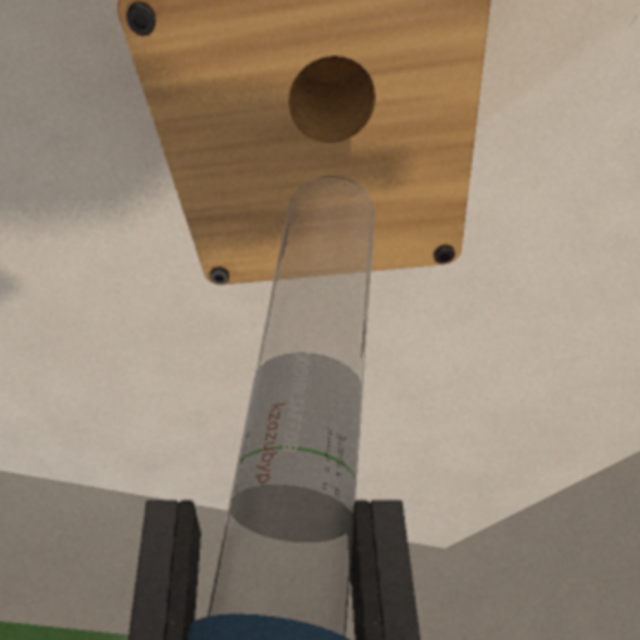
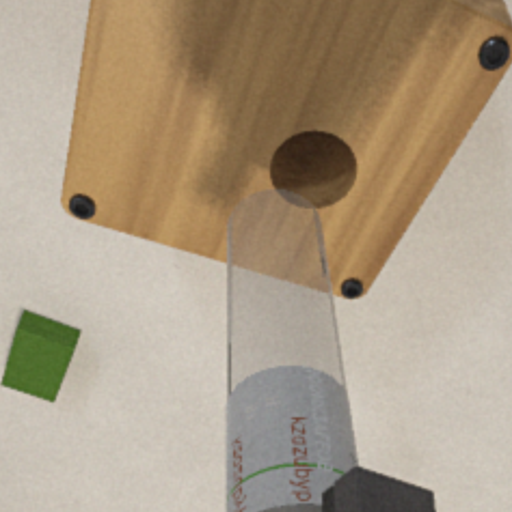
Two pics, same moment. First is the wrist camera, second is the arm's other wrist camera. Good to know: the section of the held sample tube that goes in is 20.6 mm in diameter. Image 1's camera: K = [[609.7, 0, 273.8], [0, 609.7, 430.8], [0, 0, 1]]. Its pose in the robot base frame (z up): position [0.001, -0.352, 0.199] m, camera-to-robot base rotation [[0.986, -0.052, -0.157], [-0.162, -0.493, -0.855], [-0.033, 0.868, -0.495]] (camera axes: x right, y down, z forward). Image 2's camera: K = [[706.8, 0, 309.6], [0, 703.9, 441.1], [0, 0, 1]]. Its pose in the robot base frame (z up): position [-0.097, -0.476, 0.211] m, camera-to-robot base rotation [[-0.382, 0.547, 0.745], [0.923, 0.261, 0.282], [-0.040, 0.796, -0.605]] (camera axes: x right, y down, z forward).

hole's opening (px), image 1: (331, 101)
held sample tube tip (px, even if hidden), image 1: (331, 212)
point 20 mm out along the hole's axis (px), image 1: (332, 148)
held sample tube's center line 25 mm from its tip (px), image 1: (321, 286)
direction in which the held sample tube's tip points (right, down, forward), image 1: [0.14, -0.82, 0.55]
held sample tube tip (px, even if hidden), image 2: (274, 230)
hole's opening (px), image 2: (313, 171)
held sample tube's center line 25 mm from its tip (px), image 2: (280, 304)
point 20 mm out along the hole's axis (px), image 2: (316, 222)
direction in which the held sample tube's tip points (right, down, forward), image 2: [-0.07, -0.76, 0.64]
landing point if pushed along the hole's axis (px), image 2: (275, 153)
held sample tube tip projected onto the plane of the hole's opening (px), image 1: (330, 142)
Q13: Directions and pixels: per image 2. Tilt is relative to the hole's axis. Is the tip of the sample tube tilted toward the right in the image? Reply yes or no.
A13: no
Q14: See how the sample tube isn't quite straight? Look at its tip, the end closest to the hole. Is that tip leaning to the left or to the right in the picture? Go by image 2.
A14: Left
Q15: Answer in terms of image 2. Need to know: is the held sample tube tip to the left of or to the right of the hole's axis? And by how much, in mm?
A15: left, 9.2 mm
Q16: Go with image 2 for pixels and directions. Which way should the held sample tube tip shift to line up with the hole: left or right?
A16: right
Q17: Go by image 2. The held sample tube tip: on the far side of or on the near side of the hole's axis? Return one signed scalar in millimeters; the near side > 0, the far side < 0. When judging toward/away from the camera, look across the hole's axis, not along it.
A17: 5.1
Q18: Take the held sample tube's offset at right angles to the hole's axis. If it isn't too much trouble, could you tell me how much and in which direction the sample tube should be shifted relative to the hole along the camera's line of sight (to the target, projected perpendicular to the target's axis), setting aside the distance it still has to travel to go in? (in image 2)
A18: 5.1 mm away from the camera
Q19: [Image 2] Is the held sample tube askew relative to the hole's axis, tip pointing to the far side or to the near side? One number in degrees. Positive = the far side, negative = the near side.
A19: 4
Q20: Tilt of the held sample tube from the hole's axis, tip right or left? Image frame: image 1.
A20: right
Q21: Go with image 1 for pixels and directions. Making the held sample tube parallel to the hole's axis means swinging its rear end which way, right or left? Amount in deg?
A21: right, 5 degrees
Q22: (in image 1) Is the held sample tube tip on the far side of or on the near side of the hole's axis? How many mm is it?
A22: far side, 10.6 mm
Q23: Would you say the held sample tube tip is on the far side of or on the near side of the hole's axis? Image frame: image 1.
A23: far side
